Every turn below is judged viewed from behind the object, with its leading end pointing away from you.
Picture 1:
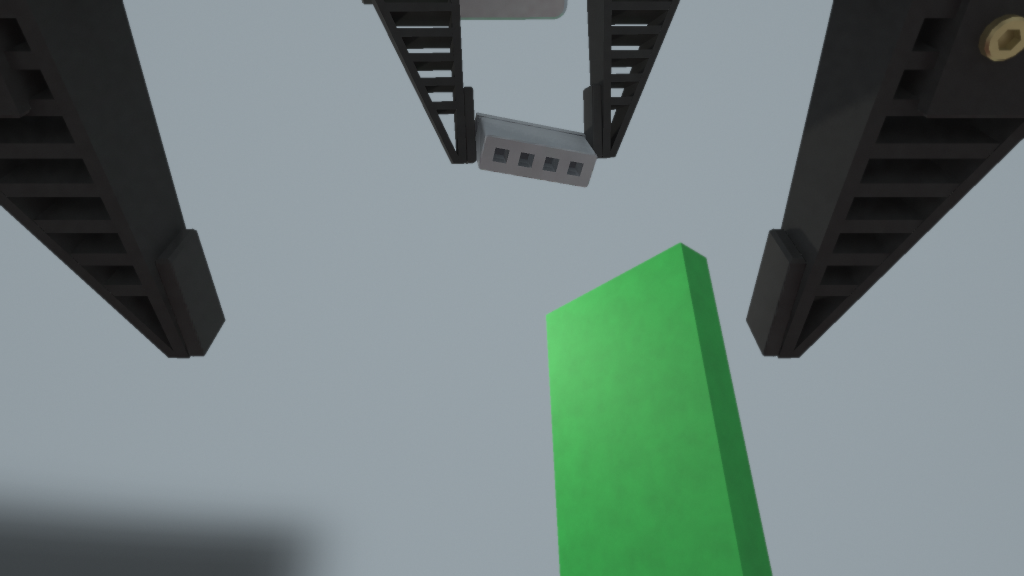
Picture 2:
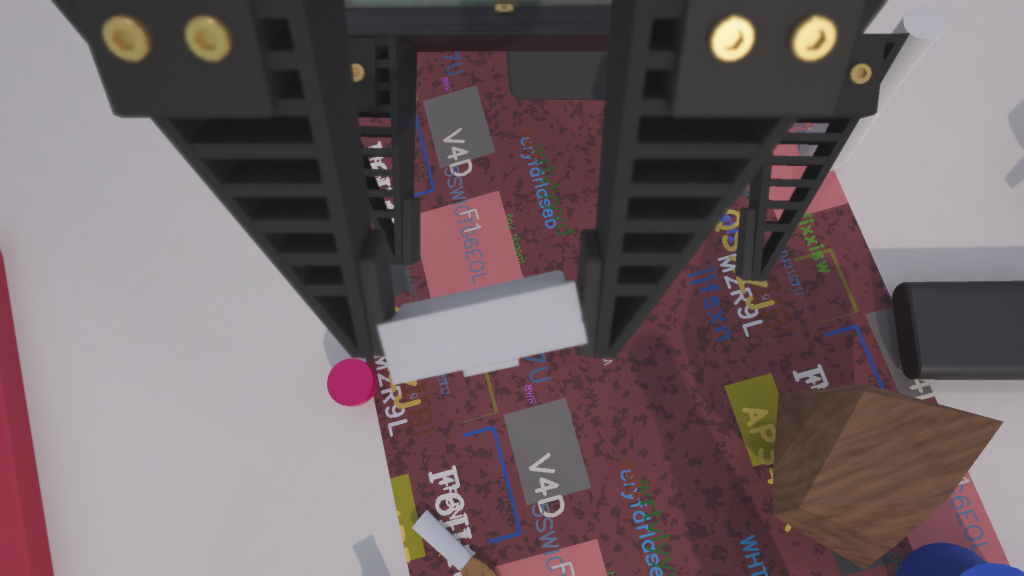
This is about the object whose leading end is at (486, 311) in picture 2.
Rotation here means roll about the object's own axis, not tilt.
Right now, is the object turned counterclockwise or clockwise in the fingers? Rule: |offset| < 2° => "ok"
counterclockwise
